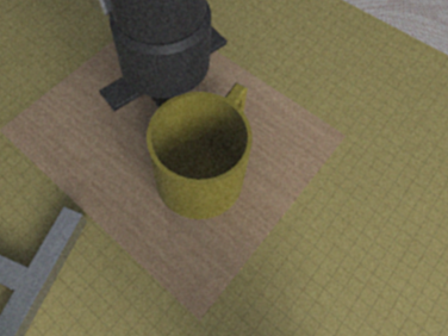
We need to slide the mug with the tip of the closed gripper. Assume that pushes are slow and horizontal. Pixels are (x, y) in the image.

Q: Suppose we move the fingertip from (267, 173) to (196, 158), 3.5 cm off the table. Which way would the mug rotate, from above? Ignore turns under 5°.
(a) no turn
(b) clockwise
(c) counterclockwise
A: b
